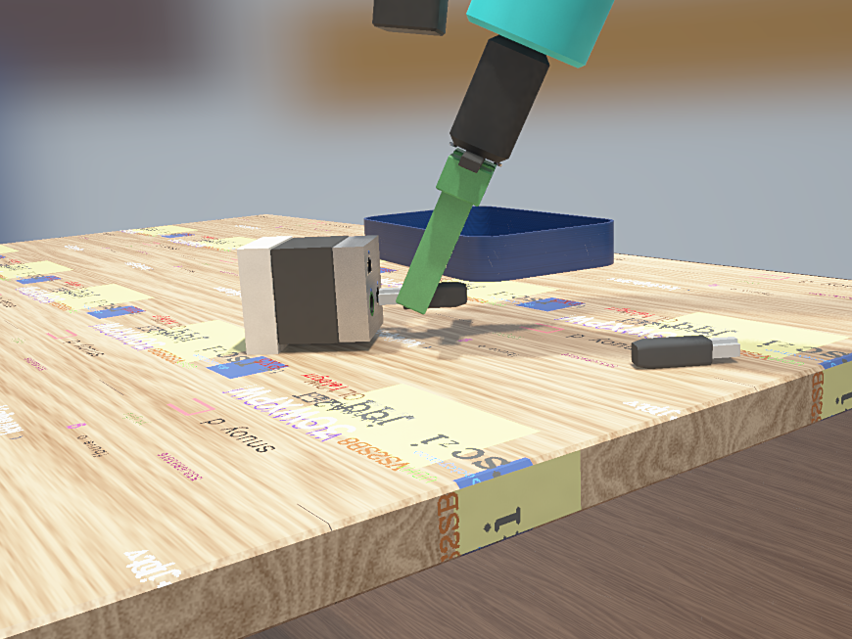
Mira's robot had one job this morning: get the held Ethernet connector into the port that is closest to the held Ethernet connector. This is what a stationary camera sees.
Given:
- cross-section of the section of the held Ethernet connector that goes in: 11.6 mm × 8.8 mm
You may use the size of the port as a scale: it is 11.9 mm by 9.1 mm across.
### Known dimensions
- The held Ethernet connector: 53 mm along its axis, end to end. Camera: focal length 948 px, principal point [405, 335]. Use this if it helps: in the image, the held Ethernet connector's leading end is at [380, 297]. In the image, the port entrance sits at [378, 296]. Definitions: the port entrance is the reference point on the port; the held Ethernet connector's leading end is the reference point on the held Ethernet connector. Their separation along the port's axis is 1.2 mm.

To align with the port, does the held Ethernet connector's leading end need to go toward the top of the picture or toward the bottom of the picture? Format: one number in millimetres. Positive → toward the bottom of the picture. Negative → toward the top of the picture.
-0.8

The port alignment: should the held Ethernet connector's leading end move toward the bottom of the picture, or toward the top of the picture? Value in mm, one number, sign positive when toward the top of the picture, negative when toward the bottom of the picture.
+0.8

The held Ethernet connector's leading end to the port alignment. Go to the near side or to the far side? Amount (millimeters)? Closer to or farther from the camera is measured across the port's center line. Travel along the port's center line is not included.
Hard to tell from this view: probably between 4.0 mm to the near side and 11.0 mm to the far side. I'd look again from closer, or from another side.

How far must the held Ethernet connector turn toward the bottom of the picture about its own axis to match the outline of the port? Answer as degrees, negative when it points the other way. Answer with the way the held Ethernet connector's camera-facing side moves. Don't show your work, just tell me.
-3

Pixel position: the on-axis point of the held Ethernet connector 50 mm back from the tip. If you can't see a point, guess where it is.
[460, 293]

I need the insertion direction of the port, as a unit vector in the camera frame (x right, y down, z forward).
[-0.99, 0.02, 0.15]

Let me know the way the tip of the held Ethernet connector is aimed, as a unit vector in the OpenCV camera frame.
[-0.99, 0.04, 0.16]

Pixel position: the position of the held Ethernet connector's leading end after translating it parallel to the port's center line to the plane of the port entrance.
[378, 297]
